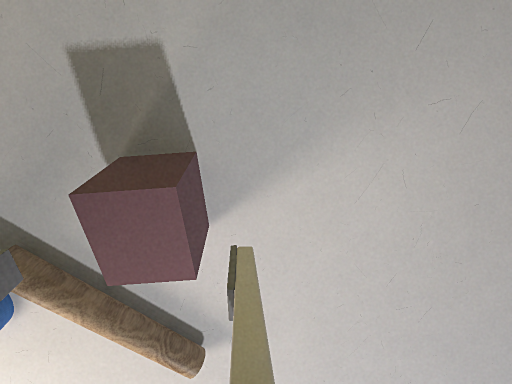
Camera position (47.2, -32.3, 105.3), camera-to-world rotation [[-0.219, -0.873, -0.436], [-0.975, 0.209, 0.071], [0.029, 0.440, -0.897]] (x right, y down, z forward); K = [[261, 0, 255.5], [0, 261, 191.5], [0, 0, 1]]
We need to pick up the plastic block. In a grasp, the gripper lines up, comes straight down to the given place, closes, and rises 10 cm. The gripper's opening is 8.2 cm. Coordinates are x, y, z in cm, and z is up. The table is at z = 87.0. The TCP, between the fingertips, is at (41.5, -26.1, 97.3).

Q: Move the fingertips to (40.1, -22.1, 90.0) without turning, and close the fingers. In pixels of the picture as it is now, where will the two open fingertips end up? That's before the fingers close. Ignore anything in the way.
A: (62, 217) and (185, 215)

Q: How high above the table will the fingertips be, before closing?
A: 3.0 cm

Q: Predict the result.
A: A finger hits the plastic block on the way in.

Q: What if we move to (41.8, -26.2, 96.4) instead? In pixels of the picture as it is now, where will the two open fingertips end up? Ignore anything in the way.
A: (33, 244) and (233, 240)

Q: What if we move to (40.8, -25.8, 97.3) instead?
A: (20, 278) and (228, 274)

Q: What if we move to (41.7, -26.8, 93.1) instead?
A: (89, 202) and (247, 201)
